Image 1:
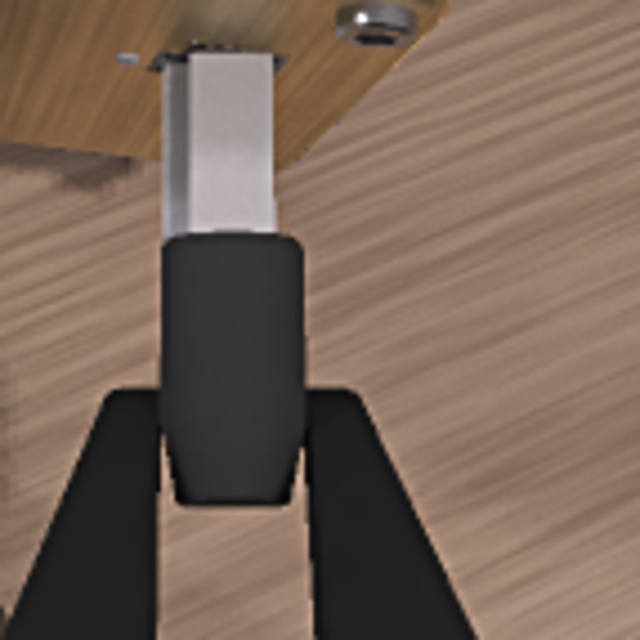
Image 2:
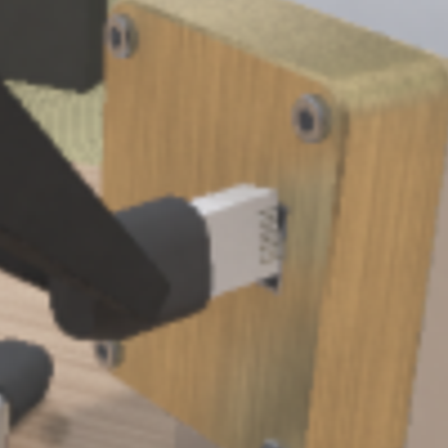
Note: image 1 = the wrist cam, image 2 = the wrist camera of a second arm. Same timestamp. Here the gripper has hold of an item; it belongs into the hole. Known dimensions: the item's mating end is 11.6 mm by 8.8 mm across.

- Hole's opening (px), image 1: [226, 70]
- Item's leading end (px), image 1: [230, 69]
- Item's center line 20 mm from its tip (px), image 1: [231, 309]
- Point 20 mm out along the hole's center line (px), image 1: [206, 305]
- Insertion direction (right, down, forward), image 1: [0.09, -0.94, 0.34]
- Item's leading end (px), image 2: [263, 228]
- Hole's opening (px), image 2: [264, 241]
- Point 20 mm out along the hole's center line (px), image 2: [150, 272]
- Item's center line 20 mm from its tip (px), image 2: [156, 263]
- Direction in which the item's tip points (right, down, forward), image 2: [0.78, -0.31, 0.54]
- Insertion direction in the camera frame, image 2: [0.84, -0.27, 0.48]
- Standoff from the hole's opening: 0.5 mm
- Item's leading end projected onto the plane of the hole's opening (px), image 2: [265, 227]
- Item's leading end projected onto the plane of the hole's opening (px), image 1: [230, 63]
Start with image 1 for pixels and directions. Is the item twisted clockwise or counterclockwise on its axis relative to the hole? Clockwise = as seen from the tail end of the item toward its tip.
Counterclockwise
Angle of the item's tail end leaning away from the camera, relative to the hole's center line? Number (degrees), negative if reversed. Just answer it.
1
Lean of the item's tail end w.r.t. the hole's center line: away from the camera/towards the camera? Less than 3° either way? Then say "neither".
neither
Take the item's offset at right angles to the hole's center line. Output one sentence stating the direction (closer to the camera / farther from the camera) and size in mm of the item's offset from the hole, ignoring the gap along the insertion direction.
The item is 2.2 mm closer to the camera.
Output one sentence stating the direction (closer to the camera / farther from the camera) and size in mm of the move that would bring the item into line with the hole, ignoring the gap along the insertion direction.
Move it 2.2 mm farther from the camera.
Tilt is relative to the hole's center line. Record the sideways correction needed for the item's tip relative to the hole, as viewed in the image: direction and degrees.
Right, 5°
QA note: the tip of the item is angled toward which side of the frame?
Left
